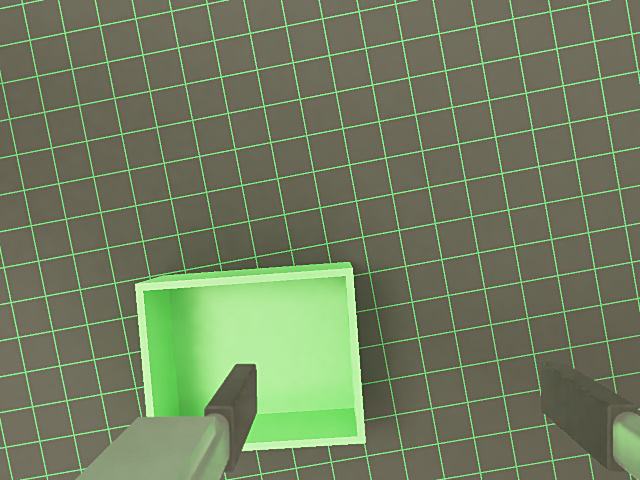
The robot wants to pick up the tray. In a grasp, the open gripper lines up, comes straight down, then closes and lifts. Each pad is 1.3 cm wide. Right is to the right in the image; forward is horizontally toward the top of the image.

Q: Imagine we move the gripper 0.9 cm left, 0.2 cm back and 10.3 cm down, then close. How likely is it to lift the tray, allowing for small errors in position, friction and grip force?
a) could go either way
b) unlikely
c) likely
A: b
